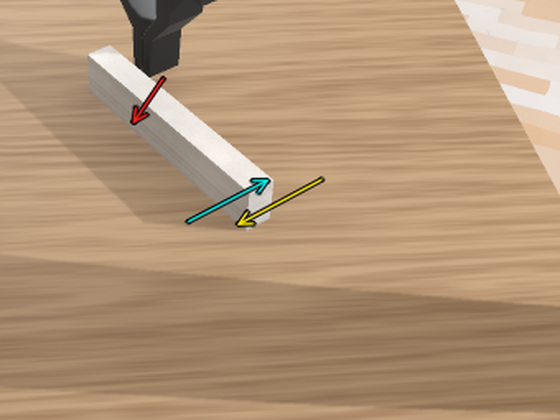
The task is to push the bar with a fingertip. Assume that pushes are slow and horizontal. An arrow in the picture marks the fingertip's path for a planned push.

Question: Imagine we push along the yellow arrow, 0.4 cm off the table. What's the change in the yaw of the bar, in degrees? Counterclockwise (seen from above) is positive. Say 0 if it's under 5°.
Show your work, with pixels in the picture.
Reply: The push goes from (321, 179) to (238, 224).
In the picture, it goes mostly left.
The center of mass is at (173, 131). Projected to the push's height, it's at (172, 144).
The push's line passes below the center of mass.
Pushing left, below the center of mass, turns it clockwise.
Answer: -18
